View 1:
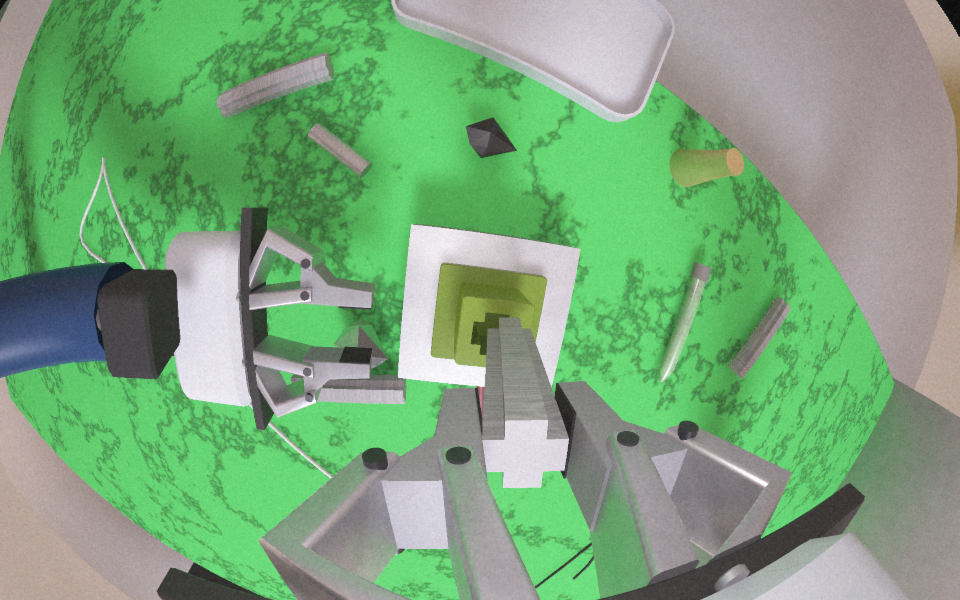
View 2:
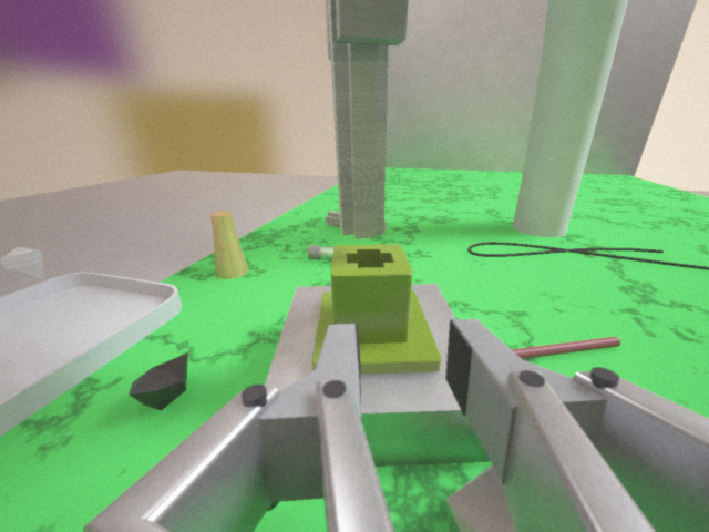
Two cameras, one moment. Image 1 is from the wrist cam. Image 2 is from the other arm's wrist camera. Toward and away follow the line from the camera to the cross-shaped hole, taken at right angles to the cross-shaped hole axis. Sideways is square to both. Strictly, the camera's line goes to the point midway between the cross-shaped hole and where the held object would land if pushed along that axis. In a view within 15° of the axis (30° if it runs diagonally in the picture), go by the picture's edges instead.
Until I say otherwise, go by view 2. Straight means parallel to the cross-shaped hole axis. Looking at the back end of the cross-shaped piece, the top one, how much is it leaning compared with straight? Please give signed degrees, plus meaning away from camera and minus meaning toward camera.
-7°

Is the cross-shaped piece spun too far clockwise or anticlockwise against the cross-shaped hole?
anticlockwise

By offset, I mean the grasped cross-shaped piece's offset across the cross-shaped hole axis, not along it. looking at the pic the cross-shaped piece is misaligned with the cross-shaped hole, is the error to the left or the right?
to the left

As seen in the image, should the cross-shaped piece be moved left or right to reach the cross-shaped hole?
Right

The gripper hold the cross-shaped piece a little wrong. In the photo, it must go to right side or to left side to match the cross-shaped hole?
Right side

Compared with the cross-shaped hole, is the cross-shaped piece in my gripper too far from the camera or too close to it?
It's too far from the camera.
